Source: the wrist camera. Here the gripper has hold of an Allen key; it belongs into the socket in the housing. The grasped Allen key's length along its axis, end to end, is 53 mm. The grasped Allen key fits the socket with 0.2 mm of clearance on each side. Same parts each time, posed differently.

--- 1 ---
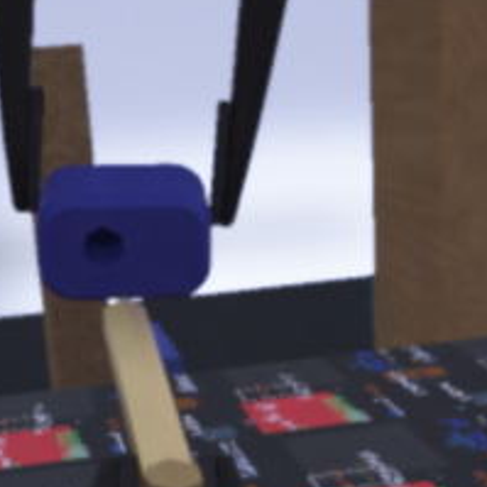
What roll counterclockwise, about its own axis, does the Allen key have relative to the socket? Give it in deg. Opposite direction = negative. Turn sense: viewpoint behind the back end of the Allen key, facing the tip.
-3
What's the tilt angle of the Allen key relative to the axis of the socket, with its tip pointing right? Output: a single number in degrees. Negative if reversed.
-6
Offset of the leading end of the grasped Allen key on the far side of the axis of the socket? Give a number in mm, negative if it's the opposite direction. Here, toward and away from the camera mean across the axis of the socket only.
1.4
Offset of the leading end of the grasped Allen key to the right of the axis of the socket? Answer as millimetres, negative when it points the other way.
3.2

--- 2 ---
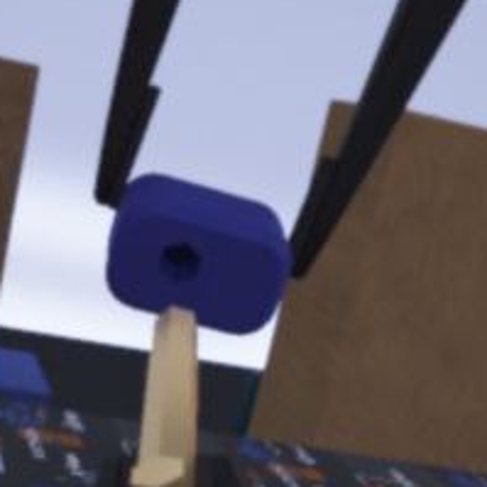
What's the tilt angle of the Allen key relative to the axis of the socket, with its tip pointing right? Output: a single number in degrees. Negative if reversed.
3
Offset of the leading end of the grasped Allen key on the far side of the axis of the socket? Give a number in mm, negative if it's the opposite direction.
3.8
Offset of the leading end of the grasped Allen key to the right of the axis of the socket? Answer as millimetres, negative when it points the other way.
-1.2

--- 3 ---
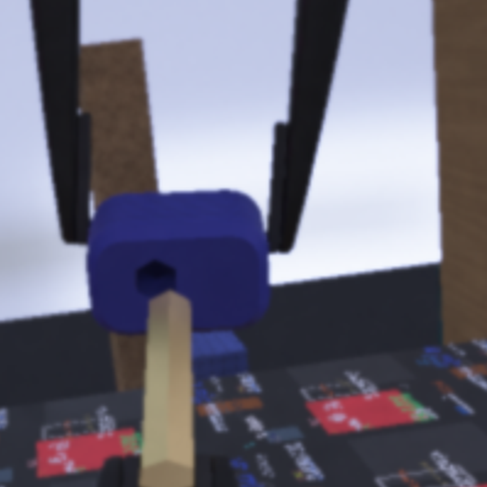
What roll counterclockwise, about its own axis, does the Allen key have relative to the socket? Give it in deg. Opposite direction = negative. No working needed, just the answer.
-2
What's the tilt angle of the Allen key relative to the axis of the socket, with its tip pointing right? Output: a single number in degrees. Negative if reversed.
1
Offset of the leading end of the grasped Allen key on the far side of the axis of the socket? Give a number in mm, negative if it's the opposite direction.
-0.6
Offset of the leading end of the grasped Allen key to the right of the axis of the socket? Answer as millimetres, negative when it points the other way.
2.2

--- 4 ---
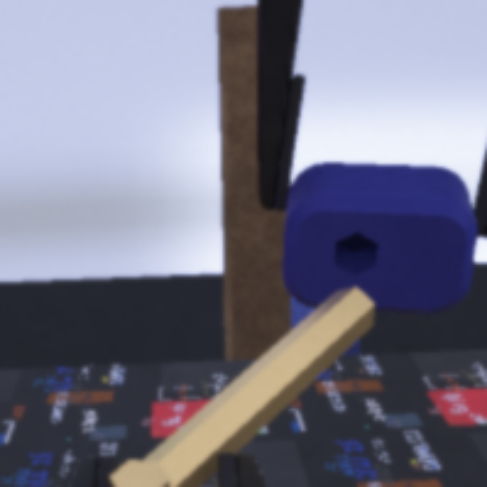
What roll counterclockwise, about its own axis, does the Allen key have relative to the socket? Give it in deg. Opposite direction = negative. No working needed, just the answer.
0
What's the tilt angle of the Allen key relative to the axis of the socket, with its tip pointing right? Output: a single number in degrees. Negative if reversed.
31
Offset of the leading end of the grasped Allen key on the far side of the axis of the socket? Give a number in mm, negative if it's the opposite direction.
0.0
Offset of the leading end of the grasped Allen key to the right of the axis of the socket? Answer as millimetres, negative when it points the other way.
0.0

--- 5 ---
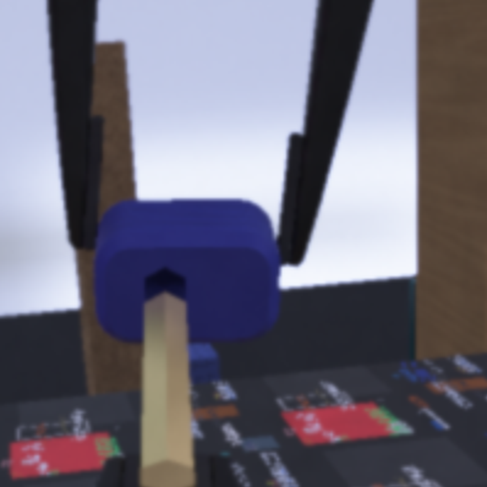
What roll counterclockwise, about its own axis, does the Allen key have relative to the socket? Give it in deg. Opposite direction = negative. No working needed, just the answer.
0
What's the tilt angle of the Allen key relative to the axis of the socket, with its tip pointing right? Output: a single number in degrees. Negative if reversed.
0
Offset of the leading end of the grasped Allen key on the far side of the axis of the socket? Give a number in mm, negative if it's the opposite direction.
0.0
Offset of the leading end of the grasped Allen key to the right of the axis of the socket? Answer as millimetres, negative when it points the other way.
0.0

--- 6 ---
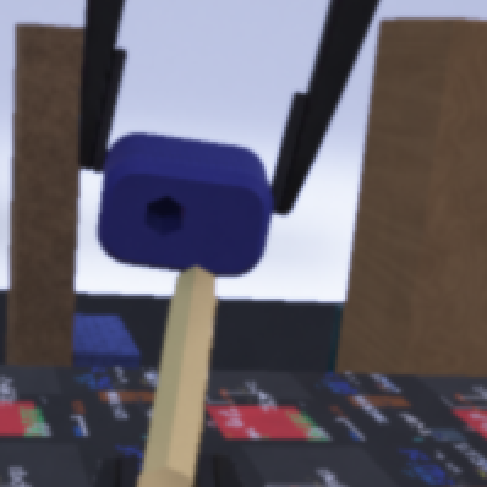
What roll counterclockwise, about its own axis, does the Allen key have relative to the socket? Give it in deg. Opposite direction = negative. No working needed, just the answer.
9
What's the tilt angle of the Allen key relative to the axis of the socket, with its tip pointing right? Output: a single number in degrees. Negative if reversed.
6
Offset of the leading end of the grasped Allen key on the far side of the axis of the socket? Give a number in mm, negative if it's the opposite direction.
-0.4
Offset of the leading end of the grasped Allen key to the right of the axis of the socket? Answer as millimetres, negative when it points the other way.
4.6
